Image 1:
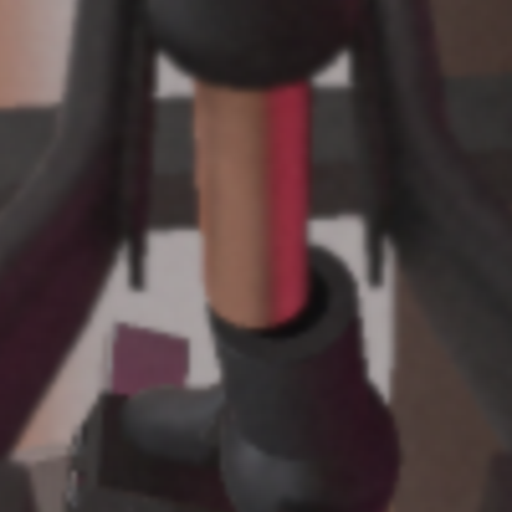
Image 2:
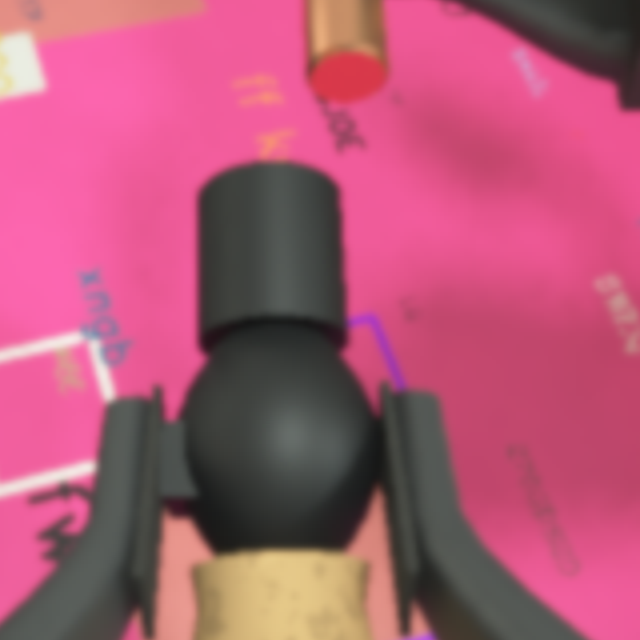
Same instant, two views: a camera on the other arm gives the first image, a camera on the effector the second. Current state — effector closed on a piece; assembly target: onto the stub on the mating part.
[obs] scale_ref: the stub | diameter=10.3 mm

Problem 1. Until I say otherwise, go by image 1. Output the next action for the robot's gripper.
Swing the piece's rear end 7 degrees to the left, pivoting on its leading end. Move the piece 2.6 mm to the left and 9.9 mm nearer to the camera. Then guide it straight on.
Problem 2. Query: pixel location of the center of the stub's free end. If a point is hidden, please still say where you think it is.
[256, 287]
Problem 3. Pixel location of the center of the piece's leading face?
[281, 298]
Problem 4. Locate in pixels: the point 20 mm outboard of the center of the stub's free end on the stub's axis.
[258, 404]
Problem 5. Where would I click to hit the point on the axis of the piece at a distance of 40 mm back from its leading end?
[317, 490]
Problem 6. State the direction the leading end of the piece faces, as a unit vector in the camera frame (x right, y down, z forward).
[-0.13, -0.78, -0.61]
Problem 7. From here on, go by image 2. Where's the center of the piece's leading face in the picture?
[269, 196]
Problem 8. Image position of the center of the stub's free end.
[347, 78]
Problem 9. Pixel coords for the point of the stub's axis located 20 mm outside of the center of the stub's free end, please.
[357, 216]
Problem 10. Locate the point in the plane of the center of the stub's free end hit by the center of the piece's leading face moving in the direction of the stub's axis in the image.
[266, 97]
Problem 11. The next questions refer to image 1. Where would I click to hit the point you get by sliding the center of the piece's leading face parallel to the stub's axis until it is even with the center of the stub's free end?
[282, 208]
